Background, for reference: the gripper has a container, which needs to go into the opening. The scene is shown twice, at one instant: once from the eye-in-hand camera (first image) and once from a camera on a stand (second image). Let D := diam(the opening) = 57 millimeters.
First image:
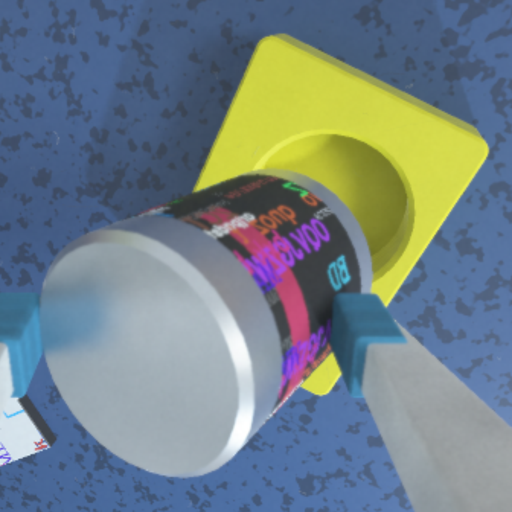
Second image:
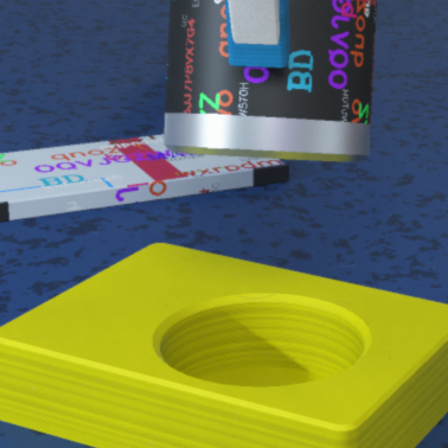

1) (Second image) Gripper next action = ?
Tilt the container's tail end 3 degrees to the left and 17 degrees toward the viewer, pivoting on its leading end. Move the container 1.0 mm to the left and 7.9 mm toward the viewer. Then slide it straight in.

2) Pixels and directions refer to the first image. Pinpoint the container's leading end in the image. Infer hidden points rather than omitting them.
(280, 263)

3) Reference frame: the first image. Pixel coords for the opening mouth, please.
(324, 216)

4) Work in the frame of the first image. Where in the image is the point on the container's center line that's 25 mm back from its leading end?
(237, 292)

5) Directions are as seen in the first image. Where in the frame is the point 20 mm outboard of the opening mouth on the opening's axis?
(318, 233)

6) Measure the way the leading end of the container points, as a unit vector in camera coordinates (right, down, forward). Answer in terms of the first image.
[0.55, -0.33, 0.77]

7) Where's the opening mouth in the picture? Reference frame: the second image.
(263, 336)

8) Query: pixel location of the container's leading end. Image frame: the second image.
(267, 157)

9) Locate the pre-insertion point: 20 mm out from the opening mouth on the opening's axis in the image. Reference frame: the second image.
(263, 270)

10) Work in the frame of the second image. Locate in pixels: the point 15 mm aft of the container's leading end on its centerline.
(269, 102)

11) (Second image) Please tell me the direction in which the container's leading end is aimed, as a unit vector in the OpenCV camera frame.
[-0.05, 1.00, 0.04]

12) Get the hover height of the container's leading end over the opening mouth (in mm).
50.3

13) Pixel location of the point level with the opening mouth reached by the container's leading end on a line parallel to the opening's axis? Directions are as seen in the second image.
(266, 324)

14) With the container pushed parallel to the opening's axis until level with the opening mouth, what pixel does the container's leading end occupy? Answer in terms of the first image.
(302, 214)
